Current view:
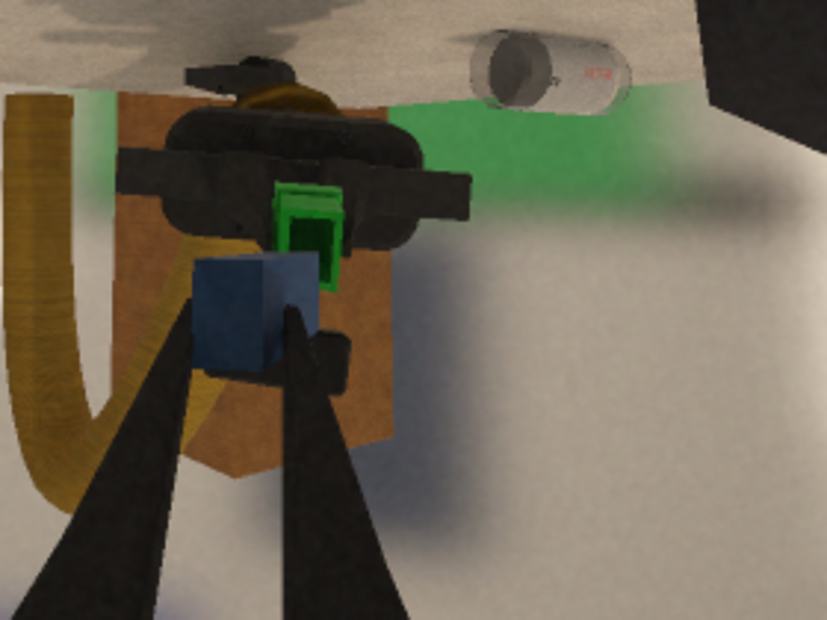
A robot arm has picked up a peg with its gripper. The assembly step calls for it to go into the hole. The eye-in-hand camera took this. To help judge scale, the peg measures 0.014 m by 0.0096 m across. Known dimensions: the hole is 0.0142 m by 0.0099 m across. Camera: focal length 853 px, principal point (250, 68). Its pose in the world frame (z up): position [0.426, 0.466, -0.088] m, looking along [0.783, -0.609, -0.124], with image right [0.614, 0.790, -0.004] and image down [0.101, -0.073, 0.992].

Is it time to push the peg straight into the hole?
Not yet. Tilt the peg's back end 12° right and 12° toward the bottom of the picture, pivoting on its tip. Roll it 5° clockwise, as seen from its back end. Shift the peg 0.0049 m right and 0.0007 m toward the top of the picture. Then guide it straight in.
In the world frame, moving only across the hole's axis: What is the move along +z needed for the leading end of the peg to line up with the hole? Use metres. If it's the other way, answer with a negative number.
-0.0007
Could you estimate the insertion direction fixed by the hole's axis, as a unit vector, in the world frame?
[0.79, -0.60, -0.14]
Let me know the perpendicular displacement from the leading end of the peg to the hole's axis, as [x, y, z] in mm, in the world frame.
[2.9, 3.9, -0.7]
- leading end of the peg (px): (293, 290)
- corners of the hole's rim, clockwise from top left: (290, 216), (335, 219), (330, 283), (285, 279)
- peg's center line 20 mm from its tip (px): (272, 298)
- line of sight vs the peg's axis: 11°
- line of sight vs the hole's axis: 13°
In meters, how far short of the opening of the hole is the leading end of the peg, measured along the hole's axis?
Unclear when looking along the axis: roughly 0.0170 to 0.0380 m. A look from the side would settle it.
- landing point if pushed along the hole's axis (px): (288, 252)
